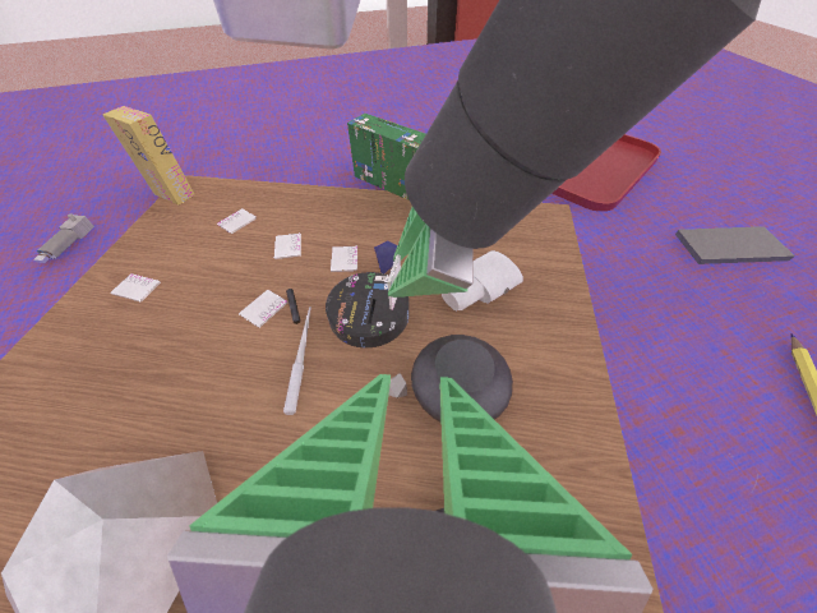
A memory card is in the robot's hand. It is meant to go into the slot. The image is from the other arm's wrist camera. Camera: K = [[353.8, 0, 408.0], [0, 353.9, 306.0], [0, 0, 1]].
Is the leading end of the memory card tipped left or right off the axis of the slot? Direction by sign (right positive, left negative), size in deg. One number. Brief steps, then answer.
Leading end at [395, 296]
30 mm back along its center line: [394, 269]
If it were straight, that would be at [394, 267]
The difference has a component of 0.5 px left
At about 1.5 px/mm, that's 0.5 / 1.5 = 0.3 mm
Its rear end leans asin(0.3 / 30) = 1° that way, so its leading end points right
Answer: 1
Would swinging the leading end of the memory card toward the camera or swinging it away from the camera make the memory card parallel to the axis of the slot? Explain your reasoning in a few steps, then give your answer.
Leading end at [395, 296]
30 mm back along its center line: [394, 269]
If it were straight, that would be at [394, 267]
The difference has a component of 2.1 px toward the camera
At about 1.08 px/mm, that's 2.1 / 1.08 = 1.9 mm
Its rear end leans asin(1.9 / 30) = 4° that way, so its leading end points away from the camera
Answer: toward
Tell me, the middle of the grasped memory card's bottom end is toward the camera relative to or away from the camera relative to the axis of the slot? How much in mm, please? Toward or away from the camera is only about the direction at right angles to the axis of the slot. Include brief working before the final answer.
Leading end at [395, 296], slot at [372, 311]
Gap along the axis ≈ 19.4 mm
Pushed straight in, it lands at [396, 312]
Its miss has a component of 3.8 px toward the camera
Scale that way ≈ 1.02 px/mm
Offset = 3.8 / 1.02 = 3.7 mm
Answer: toward, 3.7 mm
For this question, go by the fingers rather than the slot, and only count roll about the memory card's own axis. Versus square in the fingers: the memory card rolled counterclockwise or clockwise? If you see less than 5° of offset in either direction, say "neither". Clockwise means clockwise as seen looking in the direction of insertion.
clockwise
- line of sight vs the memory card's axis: 36°
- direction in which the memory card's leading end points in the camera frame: [0.01, 0.57, 0.82]
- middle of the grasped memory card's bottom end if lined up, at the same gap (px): [369, 295]
